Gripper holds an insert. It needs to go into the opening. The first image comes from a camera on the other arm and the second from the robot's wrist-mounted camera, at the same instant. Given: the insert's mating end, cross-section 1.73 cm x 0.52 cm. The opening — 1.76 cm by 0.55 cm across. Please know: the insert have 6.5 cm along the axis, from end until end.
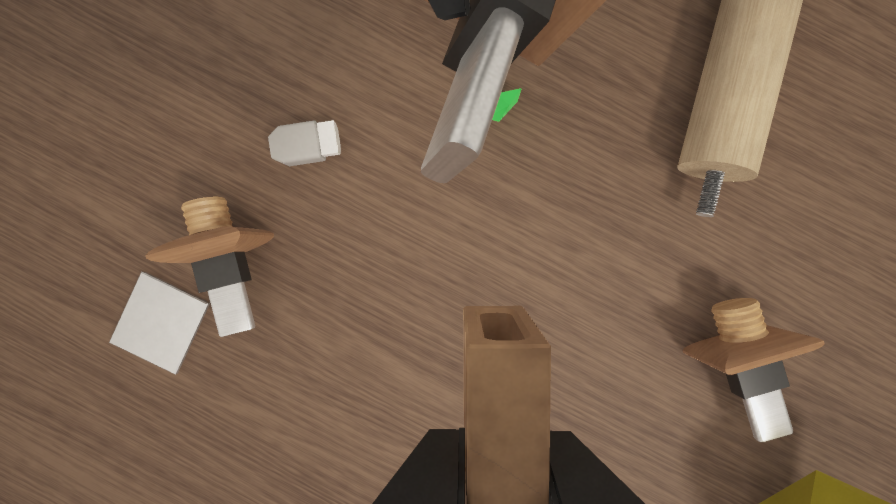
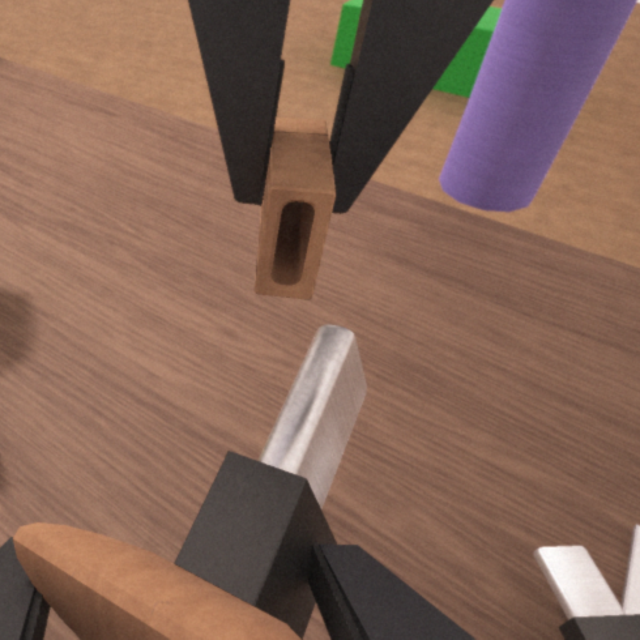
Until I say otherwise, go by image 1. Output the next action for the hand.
Swing the insert's tail end 17° left and 21° toward the camera, pivoting on its tip. Roll it 18° clockwise, as seen from its tail end. Shift the insert 8.1 mm right and 2.9 mm toward the camera. Then slide it straight in.

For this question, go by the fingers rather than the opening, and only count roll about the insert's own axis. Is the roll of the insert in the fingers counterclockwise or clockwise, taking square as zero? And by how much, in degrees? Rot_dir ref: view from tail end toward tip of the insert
27° counterclockwise

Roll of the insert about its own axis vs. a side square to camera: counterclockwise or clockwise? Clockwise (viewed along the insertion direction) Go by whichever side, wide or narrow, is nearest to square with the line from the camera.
counterclockwise

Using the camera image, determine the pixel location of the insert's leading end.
(446, 164)

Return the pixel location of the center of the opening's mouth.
(500, 321)

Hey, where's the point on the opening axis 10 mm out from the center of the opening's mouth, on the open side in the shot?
(500, 256)

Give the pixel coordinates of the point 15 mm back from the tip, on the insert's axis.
(475, 84)

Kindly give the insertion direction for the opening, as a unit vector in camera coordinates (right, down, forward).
[0.01, 1.00, 0.10]

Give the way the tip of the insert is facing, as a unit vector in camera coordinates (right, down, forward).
[-0.31, 0.92, -0.23]

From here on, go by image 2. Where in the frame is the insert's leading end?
(344, 359)

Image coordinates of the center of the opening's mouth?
(291, 247)

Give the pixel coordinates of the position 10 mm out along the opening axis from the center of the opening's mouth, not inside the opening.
(292, 280)

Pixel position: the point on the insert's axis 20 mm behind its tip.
(293, 479)

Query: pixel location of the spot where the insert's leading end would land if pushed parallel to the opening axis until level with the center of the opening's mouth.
(334, 267)

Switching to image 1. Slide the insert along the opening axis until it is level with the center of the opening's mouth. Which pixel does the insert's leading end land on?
(448, 316)
